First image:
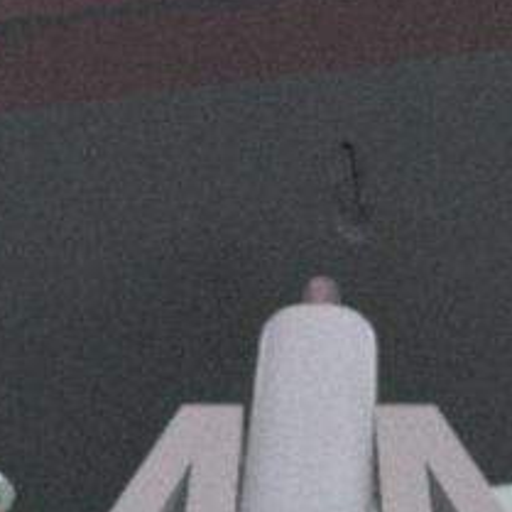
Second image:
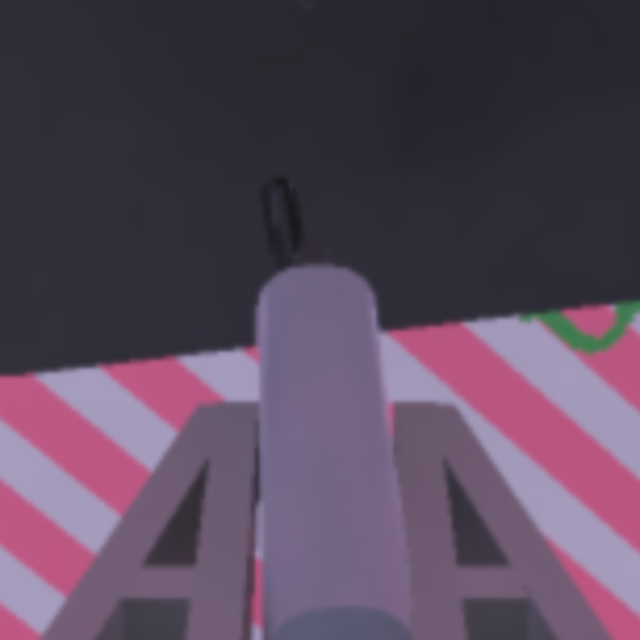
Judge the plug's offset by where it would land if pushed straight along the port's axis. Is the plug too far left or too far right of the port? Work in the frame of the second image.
right

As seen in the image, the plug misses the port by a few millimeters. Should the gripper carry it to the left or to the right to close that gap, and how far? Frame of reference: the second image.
To the left, 2.3 mm

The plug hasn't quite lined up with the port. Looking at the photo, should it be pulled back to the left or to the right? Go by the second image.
It should be pulled back to the left.

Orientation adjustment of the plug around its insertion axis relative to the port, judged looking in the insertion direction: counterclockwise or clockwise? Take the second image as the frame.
counterclockwise

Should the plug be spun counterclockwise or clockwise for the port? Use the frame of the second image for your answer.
Counterclockwise

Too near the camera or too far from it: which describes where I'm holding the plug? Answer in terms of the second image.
Too near the camera.

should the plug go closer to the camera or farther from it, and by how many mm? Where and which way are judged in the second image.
farther from the camera, 3.3 mm

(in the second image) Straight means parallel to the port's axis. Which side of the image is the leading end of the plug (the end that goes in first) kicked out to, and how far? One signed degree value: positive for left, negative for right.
2°

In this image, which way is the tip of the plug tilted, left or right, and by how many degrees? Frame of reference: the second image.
Left, 2 degrees

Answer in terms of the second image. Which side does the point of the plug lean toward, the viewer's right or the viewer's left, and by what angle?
The viewer's left, 2°
